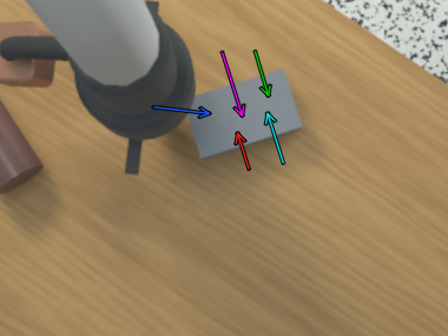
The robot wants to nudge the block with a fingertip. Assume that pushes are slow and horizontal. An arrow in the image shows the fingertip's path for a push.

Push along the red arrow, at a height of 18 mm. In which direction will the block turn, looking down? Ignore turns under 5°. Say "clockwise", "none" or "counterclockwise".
clockwise
